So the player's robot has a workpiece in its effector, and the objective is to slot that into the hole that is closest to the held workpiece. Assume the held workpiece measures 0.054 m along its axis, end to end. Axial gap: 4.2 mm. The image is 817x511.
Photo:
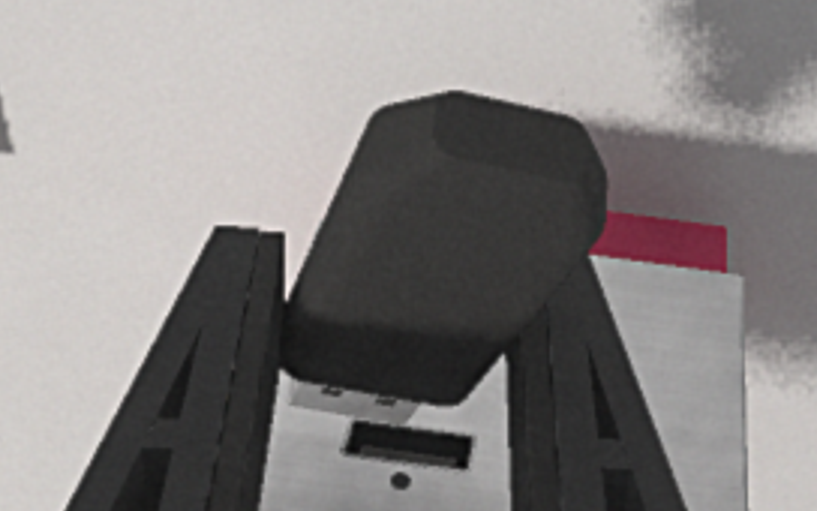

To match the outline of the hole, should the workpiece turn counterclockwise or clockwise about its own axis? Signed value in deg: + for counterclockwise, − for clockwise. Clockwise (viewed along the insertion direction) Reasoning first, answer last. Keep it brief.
Across its tip, its midline runs from [289, 384] to [407, 405]
Matched to the hole, that would run from [291, 376] to [405, 413]
So it's rolled about 8° counterclockwise
Answer: -8
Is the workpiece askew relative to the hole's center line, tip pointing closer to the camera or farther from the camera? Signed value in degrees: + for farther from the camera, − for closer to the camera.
28
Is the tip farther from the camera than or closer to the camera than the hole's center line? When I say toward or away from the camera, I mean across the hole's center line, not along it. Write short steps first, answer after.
Tip at [348, 395], hole at [409, 445]
Gap along the axis ≈ 4.2 mm
Pushed straight in, it lands at [347, 426]
Its miss has a component of 16.2 px farther from the camera
Scale that way ≈ 6.98 px/mm
Offset = 16.2 / 6.98 = 2.3 mm
Answer: Farther
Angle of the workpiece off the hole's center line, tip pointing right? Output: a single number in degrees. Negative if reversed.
-12
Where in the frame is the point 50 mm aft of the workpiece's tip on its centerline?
[497, 159]
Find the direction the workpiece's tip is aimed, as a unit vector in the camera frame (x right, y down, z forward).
[-0.30, 0.46, 0.84]
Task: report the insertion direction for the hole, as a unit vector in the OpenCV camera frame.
[-0.08, 0.83, 0.55]
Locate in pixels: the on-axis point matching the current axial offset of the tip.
[411, 413]
